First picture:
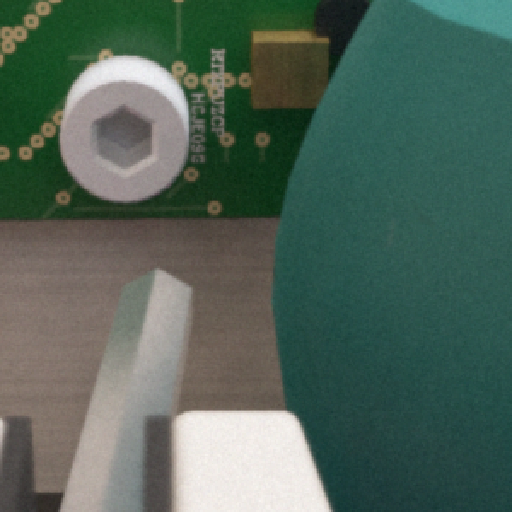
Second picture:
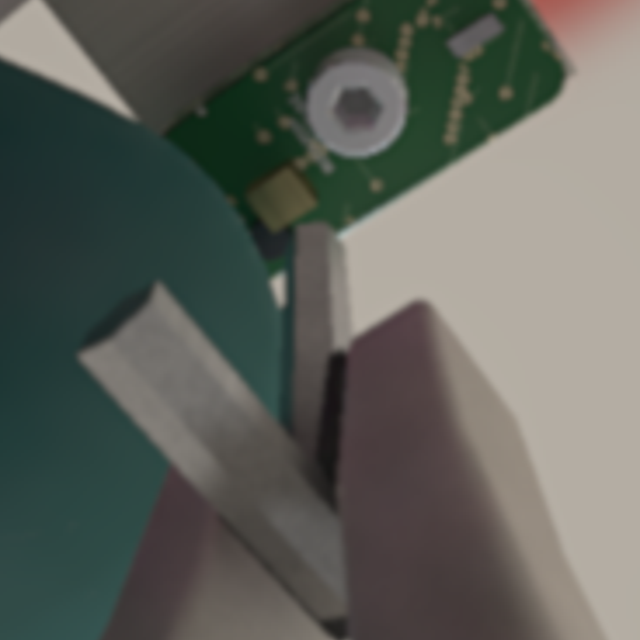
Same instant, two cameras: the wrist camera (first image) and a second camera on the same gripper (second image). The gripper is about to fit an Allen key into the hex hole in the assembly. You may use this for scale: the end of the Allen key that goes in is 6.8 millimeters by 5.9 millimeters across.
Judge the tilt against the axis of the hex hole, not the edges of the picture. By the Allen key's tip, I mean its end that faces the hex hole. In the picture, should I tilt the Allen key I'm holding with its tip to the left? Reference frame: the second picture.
No

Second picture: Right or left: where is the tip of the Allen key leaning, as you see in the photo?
left

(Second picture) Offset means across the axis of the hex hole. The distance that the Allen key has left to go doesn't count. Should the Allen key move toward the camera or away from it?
toward

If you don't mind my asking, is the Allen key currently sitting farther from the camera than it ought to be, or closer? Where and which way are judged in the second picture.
farther

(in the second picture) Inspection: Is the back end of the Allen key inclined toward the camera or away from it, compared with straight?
The back end is inclined 2° toward the camera.

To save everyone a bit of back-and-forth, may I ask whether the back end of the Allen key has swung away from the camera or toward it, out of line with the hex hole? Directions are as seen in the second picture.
Toward

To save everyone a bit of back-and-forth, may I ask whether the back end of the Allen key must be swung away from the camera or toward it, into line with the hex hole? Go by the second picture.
Away

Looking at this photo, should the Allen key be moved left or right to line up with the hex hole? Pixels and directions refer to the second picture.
It should be moved right.

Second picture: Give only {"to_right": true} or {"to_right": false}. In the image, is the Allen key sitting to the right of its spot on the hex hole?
{"to_right": false}
